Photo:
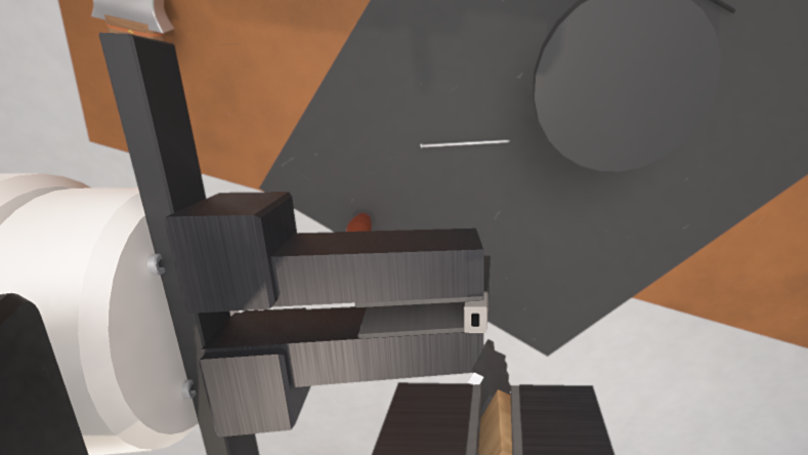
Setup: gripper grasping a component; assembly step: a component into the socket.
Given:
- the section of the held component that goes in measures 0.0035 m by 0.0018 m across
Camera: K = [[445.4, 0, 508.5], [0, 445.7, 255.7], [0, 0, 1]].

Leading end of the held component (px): (487, 346)
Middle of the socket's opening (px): (475, 320)
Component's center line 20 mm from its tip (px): (491, 390)
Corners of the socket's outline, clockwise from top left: (471, 313), (479, 313), (479, 326), (471, 326)
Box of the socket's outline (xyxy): [471, 313, 479, 326]
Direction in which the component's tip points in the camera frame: [-0.08, -0.24, 0.97]
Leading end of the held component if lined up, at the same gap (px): (473, 339)
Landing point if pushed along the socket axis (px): (488, 325)

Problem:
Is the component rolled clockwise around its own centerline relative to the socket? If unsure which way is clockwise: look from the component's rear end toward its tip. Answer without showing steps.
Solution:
Yes

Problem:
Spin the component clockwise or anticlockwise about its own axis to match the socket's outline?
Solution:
Anticlockwise

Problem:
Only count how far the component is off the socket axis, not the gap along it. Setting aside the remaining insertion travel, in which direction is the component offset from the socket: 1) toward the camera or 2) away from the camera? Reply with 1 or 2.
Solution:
2

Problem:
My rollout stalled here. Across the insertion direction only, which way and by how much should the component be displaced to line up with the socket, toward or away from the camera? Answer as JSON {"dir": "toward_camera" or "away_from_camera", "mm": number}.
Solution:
{"dir": "toward_camera", "mm": 1}

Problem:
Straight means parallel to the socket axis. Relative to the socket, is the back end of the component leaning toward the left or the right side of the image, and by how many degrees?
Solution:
Toward the right side, 4 degrees

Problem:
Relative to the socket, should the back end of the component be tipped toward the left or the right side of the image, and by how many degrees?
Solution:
Toward the left side, 4 degrees

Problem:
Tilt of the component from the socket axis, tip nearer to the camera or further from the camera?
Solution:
Further

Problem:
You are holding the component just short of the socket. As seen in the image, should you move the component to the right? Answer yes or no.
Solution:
No

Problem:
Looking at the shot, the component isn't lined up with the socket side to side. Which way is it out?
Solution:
Right
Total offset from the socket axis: 4 mm
